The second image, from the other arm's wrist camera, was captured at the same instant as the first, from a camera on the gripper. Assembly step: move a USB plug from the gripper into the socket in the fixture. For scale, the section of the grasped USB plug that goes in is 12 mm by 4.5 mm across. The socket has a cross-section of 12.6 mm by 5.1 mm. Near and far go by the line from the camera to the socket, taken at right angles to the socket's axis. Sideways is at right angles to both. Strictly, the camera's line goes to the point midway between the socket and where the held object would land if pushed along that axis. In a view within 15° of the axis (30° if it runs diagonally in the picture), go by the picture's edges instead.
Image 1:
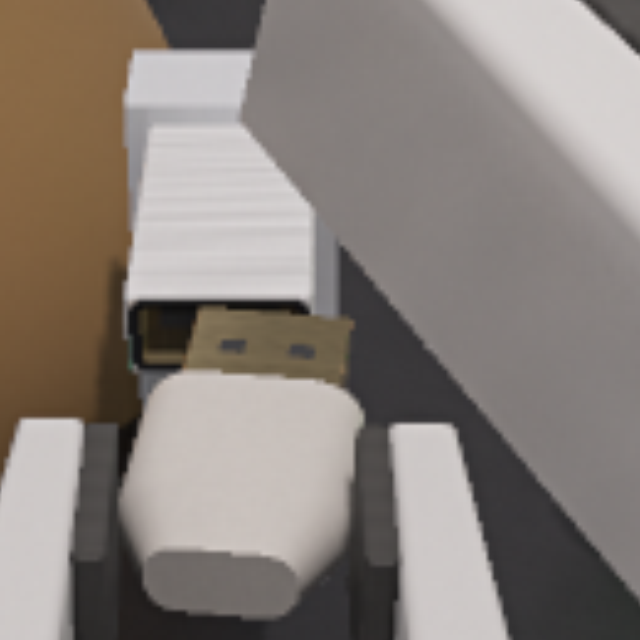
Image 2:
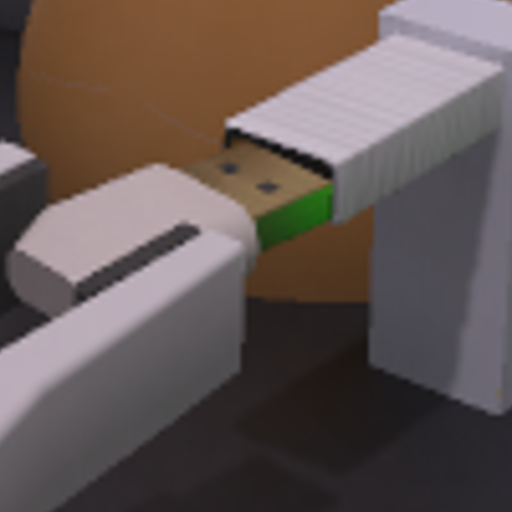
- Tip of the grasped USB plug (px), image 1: (275, 335)
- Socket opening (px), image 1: (219, 335)
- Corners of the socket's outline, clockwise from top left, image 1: (139, 308), (297, 307), (298, 361), (143, 362)
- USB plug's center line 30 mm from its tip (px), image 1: (224, 566)
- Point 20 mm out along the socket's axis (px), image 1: (209, 477)
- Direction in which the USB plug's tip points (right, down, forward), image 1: [0.12, -0.56, 0.82]
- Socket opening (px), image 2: (278, 174)
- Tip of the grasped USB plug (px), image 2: (288, 179)
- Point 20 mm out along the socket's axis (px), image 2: (148, 245)
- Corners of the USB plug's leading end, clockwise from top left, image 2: (246, 139), (334, 181), (331, 221), (245, 178)
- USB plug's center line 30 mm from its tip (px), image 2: (59, 281)
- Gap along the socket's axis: 4.2 mm
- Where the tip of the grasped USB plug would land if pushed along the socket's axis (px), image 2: (314, 165)
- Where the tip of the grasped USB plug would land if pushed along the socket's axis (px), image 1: (275, 308)
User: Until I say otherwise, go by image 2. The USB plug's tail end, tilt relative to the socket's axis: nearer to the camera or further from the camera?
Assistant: Further
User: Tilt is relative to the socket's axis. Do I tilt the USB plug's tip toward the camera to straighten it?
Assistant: No.
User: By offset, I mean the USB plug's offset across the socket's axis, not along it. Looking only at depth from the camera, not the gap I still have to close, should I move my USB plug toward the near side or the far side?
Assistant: Toward the far side.
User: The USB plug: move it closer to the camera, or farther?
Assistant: Farther
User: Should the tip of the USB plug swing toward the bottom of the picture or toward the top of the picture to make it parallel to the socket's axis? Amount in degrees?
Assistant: Up, 4°
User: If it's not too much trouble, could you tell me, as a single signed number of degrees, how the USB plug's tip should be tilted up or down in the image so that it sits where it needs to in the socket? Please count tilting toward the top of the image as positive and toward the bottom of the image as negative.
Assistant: +4°
